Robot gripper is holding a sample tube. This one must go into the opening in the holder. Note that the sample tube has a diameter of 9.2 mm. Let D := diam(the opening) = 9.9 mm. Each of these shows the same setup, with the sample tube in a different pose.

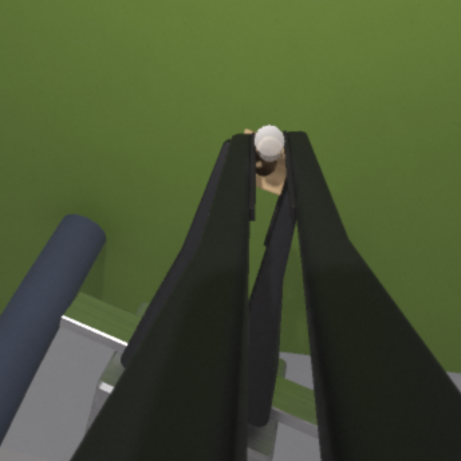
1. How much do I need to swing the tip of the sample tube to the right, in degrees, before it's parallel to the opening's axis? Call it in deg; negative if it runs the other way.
0.0
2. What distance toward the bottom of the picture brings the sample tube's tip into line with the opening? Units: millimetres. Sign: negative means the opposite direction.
5
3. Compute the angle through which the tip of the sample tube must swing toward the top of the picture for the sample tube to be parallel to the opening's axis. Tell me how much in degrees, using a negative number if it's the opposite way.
0.0
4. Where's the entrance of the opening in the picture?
(263, 162)

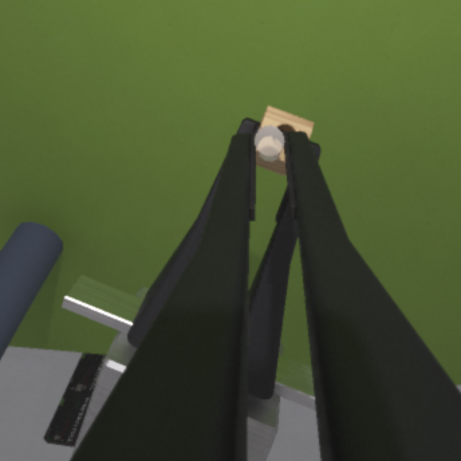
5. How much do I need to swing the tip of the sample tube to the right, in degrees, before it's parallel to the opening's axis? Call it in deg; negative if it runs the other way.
-6.0
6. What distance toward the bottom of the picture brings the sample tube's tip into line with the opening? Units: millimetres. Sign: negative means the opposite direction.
-6
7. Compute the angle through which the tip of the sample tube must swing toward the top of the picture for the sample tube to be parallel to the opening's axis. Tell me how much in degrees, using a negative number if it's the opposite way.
-2.2
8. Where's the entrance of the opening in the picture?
(285, 136)

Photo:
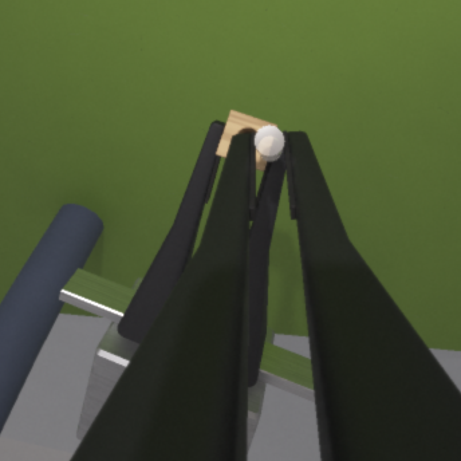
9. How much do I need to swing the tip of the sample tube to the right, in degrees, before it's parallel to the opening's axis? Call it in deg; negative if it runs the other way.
-0.3
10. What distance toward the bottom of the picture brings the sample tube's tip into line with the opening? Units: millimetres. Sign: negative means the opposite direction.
-4
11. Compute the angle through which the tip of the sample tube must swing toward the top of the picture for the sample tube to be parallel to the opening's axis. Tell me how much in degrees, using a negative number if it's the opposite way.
0.9
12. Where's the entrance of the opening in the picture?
(247, 140)
